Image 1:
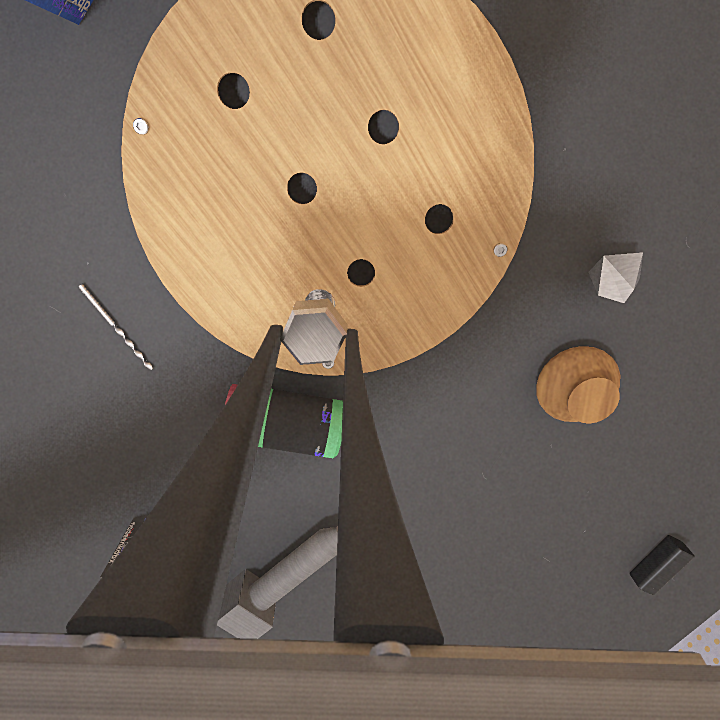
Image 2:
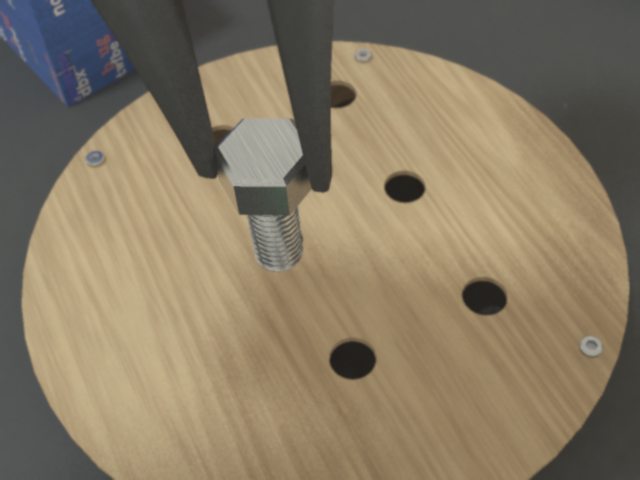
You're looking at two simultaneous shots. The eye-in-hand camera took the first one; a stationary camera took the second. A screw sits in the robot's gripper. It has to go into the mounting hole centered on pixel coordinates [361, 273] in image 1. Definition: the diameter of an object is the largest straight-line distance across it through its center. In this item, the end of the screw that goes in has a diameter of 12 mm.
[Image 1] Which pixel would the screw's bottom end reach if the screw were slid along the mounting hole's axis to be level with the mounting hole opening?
(324, 273)
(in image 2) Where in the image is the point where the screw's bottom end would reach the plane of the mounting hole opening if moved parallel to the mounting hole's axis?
(291, 351)
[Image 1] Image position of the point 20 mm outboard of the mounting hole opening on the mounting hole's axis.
(362, 283)
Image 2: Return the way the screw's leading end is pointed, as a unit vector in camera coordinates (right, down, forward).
[0.05, 0.58, 0.81]
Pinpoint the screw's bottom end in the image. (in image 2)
(278, 252)
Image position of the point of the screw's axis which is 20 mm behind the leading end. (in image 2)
(271, 201)
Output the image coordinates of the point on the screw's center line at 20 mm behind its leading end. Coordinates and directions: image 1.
(316, 319)
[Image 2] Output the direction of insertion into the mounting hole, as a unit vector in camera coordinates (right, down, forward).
[0.04, 0.58, 0.81]
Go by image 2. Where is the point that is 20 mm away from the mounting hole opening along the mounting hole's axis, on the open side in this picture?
(352, 322)
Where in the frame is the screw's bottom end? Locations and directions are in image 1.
(320, 303)
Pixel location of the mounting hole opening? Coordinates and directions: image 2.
(352, 358)
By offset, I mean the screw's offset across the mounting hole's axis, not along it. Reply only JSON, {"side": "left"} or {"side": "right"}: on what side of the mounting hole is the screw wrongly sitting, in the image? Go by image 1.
{"side": "left"}
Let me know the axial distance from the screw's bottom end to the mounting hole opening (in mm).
49 mm
